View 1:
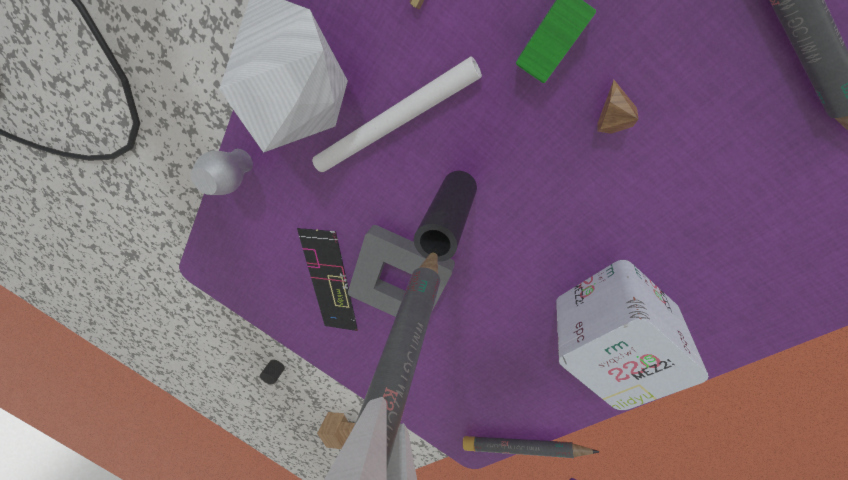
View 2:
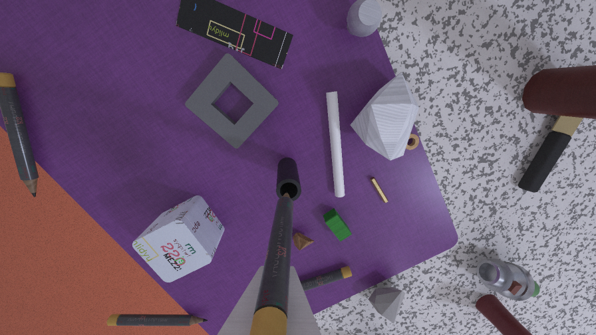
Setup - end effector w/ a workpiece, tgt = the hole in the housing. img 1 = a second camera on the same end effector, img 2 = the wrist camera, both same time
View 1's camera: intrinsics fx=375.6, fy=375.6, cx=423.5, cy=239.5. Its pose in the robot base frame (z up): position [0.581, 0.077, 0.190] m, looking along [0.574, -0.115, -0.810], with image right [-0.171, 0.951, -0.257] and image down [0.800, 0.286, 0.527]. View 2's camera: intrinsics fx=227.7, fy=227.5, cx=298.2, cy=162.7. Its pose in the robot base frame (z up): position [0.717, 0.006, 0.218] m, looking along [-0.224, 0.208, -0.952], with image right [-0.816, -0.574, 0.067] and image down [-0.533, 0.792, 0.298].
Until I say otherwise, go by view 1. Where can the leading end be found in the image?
(435, 249)
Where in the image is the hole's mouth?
(435, 243)
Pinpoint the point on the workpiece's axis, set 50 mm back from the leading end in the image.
(404, 342)
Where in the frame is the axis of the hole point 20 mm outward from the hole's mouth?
(423, 270)
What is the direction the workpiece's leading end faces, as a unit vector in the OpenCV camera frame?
[0.22, -0.58, 0.78]
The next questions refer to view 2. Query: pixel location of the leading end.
(286, 192)
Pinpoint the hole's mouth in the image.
(288, 190)
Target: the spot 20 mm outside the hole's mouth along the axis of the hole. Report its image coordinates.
(289, 202)
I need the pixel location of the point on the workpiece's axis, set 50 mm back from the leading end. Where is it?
(281, 231)
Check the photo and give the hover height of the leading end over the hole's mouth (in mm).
2.4 mm
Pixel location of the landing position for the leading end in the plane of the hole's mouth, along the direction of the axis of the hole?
(286, 191)
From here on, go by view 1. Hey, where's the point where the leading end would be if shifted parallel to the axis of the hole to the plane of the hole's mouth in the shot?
(437, 246)
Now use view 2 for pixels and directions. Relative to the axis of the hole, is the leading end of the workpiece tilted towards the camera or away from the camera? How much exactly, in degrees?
0 degrees
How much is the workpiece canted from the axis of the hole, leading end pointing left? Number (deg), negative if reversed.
-4
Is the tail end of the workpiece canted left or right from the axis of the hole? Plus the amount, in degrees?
Left, 4 degrees
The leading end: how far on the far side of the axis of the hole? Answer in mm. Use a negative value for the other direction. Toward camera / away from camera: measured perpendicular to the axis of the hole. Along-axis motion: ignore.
0.2
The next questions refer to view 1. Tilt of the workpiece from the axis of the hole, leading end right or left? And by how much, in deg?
Left, 3 degrees
